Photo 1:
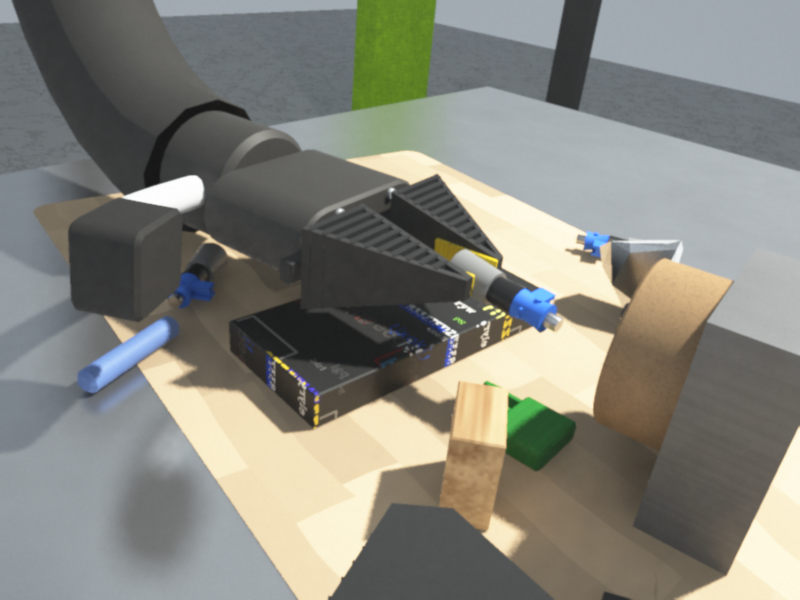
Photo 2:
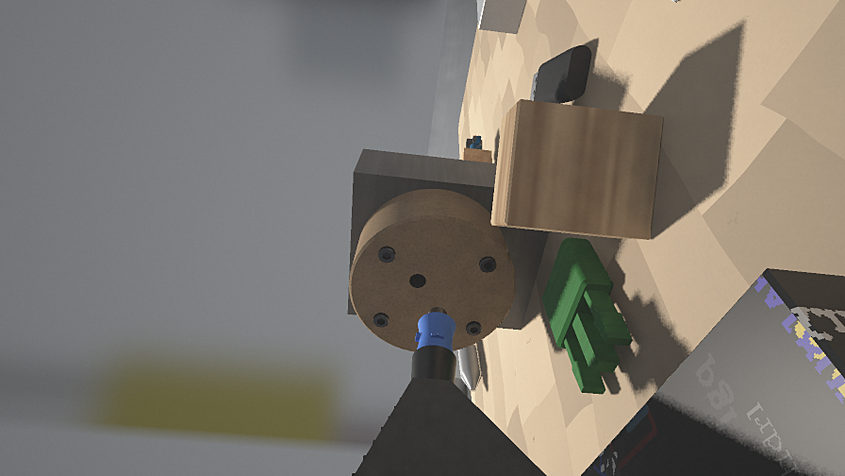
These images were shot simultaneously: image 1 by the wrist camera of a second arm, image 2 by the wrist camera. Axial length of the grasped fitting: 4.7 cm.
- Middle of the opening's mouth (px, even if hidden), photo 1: [630, 331]
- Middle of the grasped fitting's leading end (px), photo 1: [559, 325]
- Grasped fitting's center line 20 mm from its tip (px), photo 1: [513, 299]
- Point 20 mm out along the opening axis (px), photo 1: [575, 310]
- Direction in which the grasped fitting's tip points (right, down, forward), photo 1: [0.71, 0.46, -0.53]
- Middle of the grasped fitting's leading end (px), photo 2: [437, 313]
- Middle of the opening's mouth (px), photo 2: [417, 281]
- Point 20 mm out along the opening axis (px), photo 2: [417, 316]
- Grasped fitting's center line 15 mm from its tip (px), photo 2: [434, 352]
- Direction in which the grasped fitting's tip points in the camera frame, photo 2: [0.08, -0.58, 0.81]
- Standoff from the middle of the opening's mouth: 23.1 mm
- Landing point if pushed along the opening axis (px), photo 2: [435, 272]
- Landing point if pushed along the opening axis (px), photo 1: [621, 351]
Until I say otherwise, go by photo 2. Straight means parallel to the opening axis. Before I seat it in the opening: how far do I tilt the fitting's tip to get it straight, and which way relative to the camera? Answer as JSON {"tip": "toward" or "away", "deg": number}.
{"tip": "away", "deg": 7}
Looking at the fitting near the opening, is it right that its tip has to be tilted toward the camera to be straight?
No
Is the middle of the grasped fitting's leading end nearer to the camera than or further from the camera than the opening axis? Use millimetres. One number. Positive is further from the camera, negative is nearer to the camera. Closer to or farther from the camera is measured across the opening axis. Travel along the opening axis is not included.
-3.5
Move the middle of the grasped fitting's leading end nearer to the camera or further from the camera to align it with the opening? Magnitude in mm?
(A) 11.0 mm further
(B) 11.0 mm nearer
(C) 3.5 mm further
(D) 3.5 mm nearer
C
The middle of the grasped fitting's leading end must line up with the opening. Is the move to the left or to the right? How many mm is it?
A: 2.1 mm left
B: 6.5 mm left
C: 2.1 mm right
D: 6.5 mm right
B
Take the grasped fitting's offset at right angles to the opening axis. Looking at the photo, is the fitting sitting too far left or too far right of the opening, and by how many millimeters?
Too far right, 6.5 mm
